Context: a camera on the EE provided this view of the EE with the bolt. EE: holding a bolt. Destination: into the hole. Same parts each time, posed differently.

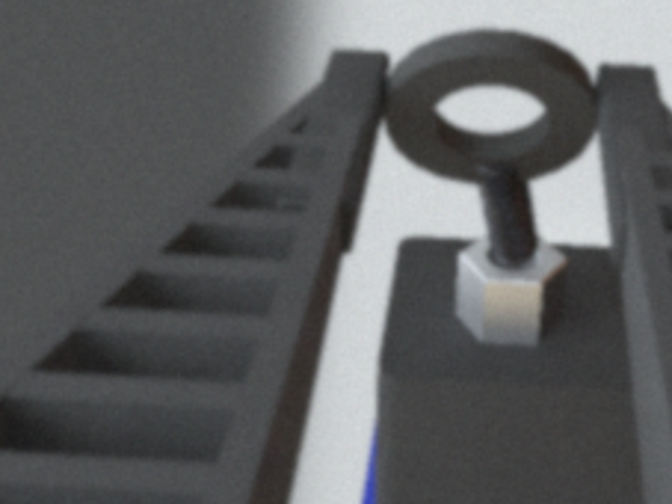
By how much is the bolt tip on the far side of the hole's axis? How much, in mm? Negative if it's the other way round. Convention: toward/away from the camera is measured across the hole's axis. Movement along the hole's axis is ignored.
-1.5
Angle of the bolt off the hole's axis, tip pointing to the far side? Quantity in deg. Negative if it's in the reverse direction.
+28
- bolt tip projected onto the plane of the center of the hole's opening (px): [514, 260]

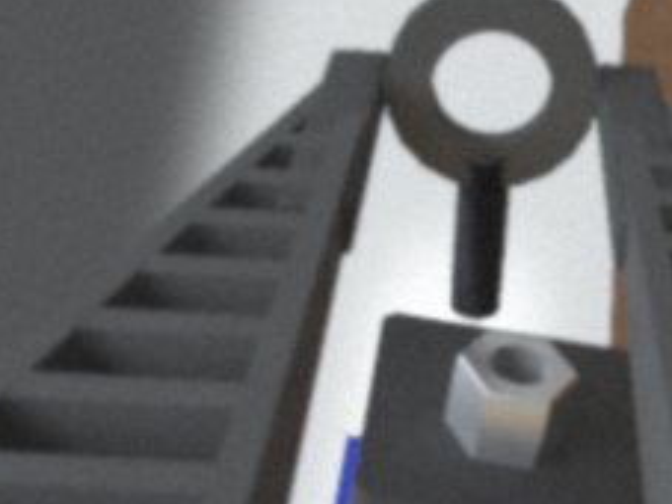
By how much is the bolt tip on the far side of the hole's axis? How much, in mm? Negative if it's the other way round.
+5.4
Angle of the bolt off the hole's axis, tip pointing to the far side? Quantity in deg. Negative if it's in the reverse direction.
-4
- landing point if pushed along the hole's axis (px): [469, 329]

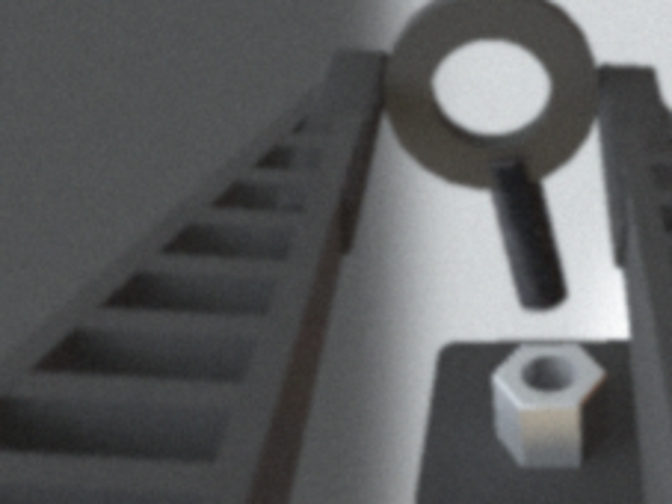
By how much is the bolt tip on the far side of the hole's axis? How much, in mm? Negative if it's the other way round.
-1.9
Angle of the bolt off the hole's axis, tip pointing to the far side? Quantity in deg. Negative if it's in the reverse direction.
-1
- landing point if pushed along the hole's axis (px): [548, 381]

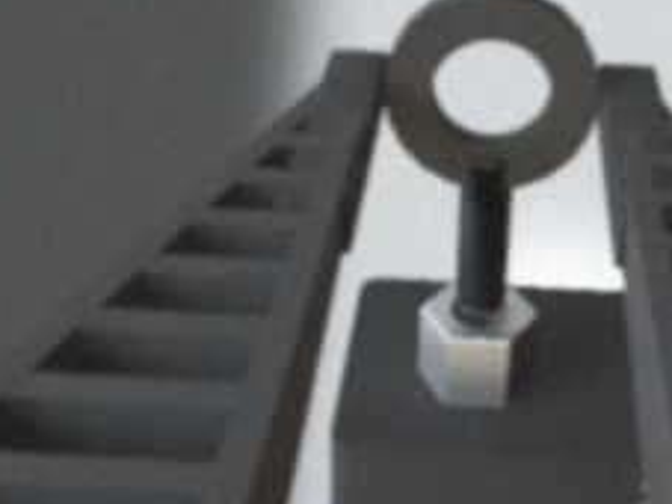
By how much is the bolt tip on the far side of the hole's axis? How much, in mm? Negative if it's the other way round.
0.0
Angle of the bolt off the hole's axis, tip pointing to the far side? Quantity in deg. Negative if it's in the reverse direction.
0
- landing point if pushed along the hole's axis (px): [479, 310]

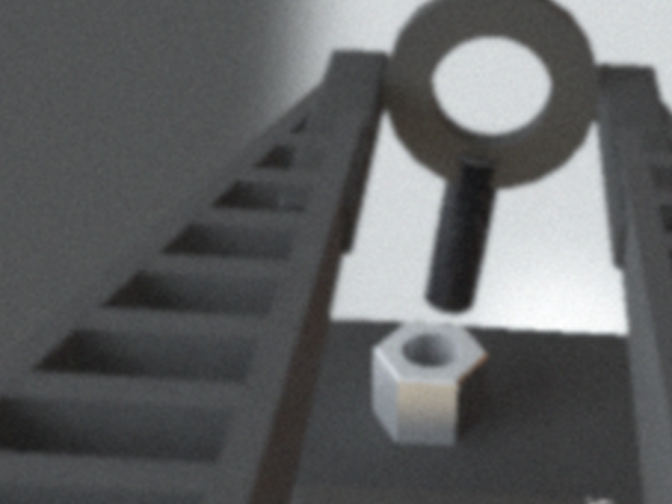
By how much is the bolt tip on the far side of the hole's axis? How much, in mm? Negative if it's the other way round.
-4.4
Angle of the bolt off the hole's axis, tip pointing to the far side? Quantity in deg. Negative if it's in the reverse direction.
0
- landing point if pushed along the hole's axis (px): [446, 368]

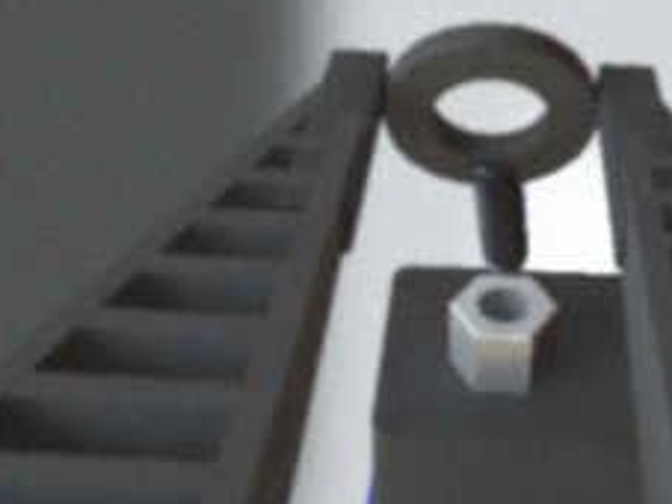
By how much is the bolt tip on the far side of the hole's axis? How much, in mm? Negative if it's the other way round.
-0.2
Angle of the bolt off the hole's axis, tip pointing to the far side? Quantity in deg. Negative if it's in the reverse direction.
+18
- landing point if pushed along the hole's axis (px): [504, 305]

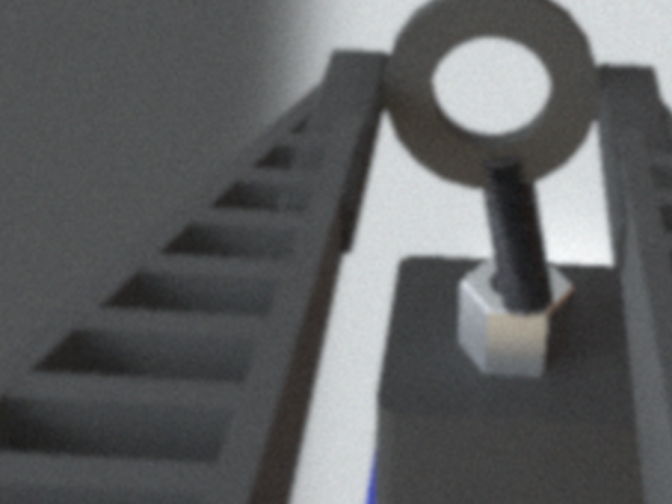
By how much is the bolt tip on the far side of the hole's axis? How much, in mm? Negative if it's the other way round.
-9.0
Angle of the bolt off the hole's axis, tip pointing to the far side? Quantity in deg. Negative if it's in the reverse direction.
-2
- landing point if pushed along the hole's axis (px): [527, 318]
